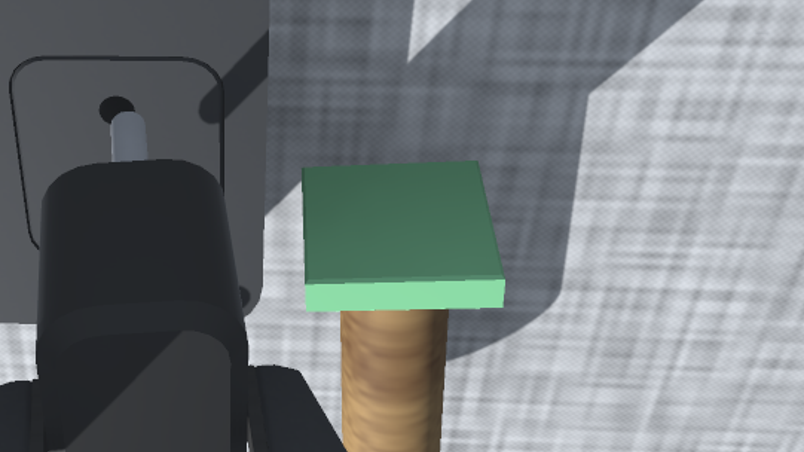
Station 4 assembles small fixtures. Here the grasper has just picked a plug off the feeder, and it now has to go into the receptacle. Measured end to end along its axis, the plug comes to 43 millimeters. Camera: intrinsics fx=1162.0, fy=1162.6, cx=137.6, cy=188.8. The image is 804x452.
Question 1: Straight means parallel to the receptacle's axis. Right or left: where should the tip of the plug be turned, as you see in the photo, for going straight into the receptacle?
right
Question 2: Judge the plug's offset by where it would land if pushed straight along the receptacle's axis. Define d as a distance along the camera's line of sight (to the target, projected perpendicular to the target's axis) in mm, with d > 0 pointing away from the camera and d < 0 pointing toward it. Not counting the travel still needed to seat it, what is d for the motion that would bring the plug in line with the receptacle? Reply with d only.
5.2
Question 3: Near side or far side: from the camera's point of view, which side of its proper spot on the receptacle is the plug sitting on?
Near side
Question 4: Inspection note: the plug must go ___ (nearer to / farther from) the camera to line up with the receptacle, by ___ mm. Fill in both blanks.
Farther from, 5.2 mm
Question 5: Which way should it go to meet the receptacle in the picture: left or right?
Left
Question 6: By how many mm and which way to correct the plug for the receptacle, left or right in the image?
1.8 mm left
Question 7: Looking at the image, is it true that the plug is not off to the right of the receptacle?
No
